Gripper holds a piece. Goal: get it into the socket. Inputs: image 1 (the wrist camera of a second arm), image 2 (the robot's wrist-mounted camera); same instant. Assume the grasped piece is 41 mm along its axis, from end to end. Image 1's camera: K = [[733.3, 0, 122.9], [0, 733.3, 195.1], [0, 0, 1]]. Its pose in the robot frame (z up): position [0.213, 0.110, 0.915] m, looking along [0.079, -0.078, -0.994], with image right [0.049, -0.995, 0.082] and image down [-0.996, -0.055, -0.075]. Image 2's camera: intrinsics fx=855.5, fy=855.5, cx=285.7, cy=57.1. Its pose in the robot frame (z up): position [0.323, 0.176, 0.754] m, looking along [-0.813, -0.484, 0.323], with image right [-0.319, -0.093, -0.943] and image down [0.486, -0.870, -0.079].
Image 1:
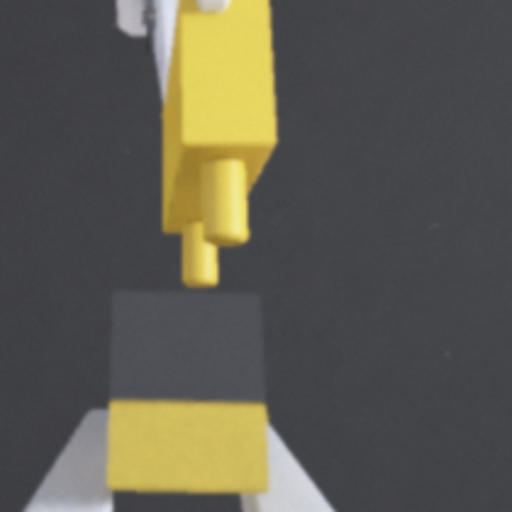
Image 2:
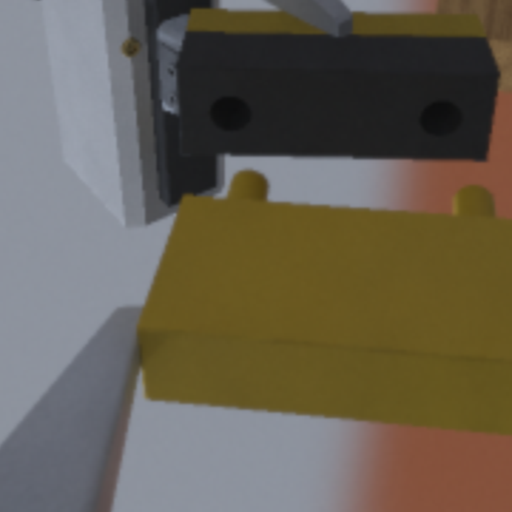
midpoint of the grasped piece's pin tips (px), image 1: x=210, y=266
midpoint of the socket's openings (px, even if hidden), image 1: x=174, y=334
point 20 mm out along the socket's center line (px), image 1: x=174, y=219
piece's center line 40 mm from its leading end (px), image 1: x=205, y=60
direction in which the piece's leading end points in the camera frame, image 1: [-0.01, 0.96, -0.29]
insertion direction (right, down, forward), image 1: [-0.02, 0.93, -0.37]
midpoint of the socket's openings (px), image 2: x=335, y=116
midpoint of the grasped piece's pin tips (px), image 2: x=360, y=191
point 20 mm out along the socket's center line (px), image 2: x=338, y=185
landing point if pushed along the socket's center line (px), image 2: x=356, y=147
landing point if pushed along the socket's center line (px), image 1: x=212, y=339
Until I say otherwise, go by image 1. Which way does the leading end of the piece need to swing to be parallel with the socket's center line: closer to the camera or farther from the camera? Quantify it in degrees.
closer, 5.2°
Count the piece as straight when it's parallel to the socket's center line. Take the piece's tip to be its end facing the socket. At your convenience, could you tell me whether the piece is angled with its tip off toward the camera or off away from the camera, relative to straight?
Away
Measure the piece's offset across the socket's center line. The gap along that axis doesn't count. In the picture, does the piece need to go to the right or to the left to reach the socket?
It needs to go to the left.
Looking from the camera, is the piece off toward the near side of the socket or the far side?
Far side
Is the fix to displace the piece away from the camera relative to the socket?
No
